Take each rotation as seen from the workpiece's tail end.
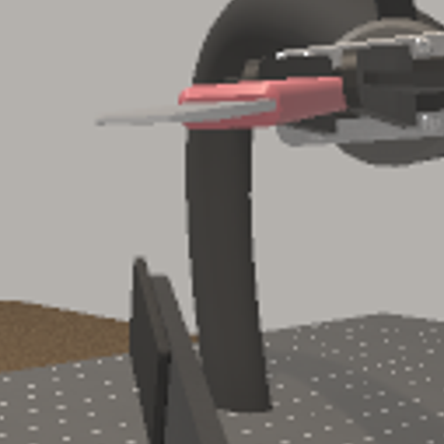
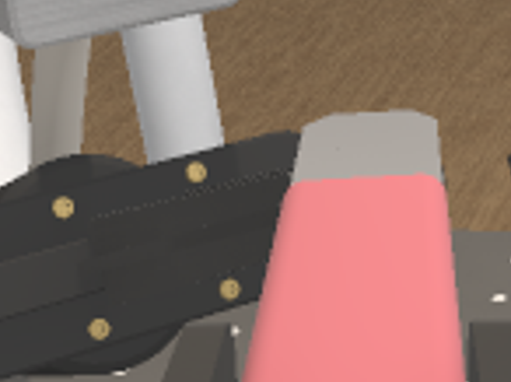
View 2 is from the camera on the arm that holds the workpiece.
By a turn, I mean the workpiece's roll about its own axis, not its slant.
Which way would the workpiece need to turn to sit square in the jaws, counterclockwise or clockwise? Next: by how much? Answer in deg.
3 degrees clockwise
